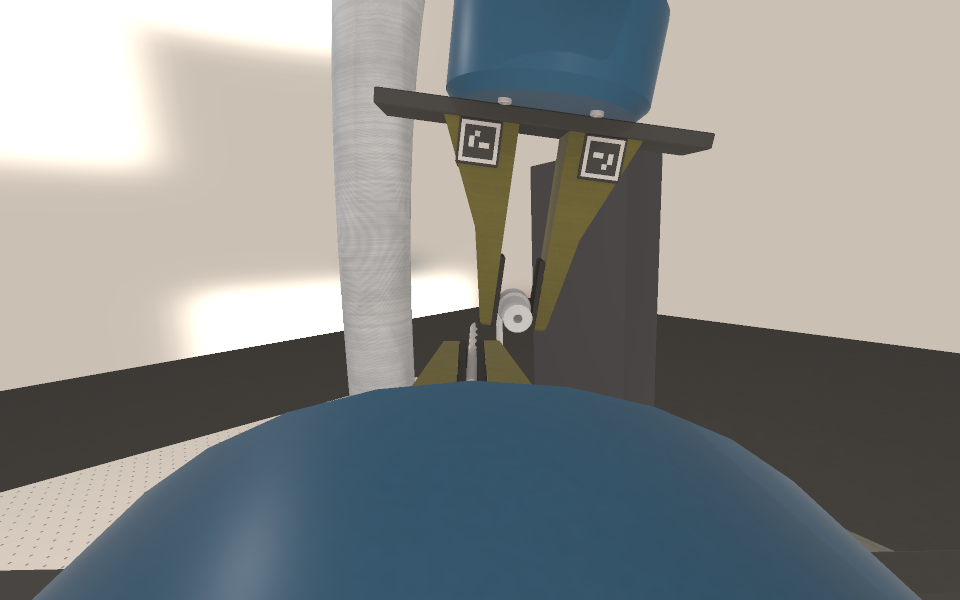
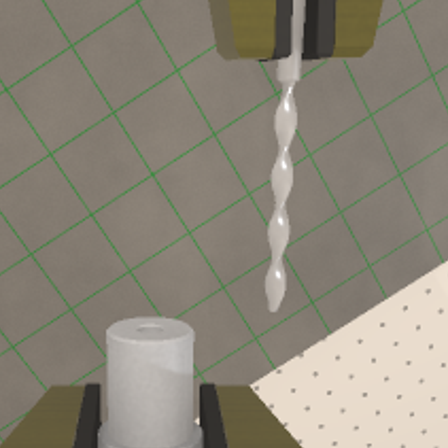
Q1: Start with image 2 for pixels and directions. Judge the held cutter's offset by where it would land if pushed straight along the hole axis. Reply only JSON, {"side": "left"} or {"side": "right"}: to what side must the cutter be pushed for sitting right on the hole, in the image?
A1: {"side": "left"}
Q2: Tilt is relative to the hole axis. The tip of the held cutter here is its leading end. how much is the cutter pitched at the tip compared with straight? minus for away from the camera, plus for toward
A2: -3°
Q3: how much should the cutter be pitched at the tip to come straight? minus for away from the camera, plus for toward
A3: +3°
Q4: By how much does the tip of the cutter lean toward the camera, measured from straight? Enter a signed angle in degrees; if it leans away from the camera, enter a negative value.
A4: -3°
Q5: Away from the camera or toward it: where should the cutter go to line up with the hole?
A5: Toward it
